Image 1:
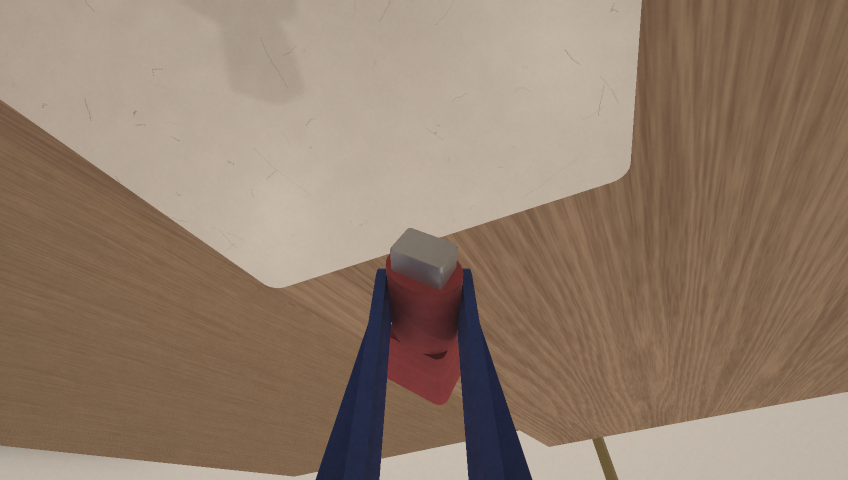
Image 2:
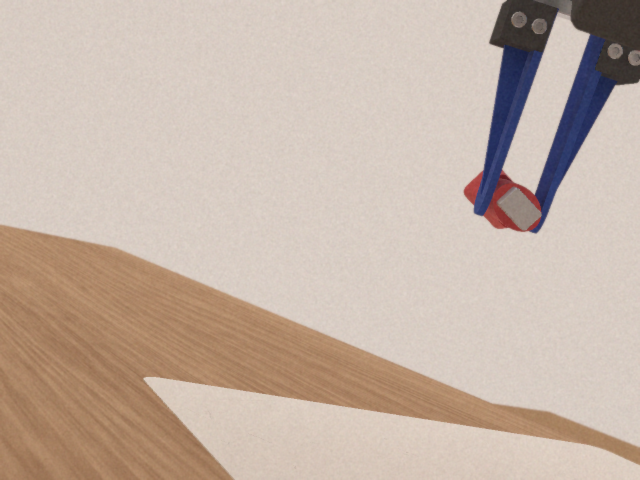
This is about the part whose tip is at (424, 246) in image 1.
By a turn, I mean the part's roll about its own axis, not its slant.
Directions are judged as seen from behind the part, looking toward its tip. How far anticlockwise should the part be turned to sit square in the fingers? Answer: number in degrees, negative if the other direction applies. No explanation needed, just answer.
-28

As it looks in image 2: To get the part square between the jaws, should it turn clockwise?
No

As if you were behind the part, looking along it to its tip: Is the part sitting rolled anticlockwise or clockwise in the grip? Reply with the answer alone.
Anticlockwise
